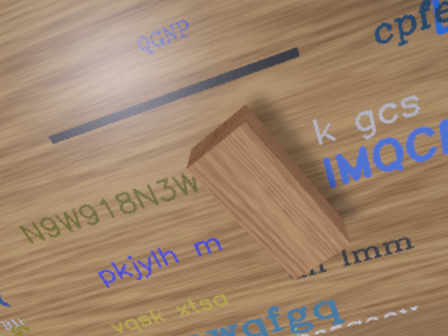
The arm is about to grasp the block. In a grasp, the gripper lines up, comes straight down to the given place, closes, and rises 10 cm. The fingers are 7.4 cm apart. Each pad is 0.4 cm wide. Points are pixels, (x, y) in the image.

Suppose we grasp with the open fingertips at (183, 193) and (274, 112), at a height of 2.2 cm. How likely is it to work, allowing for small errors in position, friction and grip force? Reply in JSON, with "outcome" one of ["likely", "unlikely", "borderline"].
{"outcome": "likely"}
